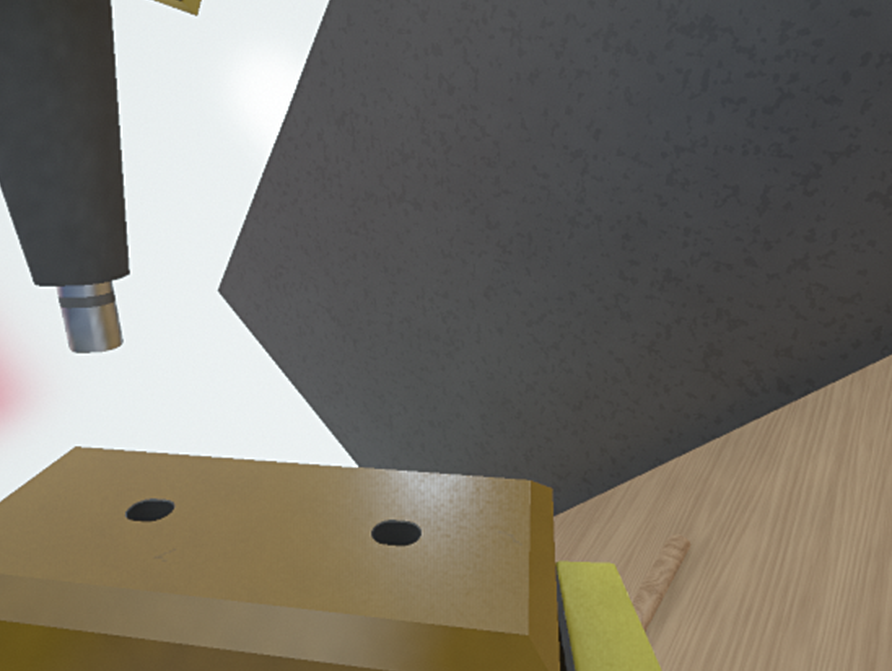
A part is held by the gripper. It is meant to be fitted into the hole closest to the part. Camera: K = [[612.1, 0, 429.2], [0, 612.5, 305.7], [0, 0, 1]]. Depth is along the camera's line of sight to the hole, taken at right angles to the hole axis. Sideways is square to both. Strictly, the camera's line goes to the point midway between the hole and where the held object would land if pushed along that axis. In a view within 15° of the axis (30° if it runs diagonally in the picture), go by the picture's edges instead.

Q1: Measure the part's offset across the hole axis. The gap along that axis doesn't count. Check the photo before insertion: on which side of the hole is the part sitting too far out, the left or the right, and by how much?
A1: The left, 1.7 mm

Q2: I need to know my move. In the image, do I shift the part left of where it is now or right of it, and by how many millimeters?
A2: Right of it, 1.7 mm

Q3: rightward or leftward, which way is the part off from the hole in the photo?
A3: leftward

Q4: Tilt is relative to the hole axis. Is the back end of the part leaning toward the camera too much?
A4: No

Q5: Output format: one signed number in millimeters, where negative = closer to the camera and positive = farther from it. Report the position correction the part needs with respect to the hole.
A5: 7.7

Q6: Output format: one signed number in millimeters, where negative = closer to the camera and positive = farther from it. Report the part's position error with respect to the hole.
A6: -7.7

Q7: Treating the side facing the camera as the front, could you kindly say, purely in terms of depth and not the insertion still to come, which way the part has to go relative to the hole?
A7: Toward the back
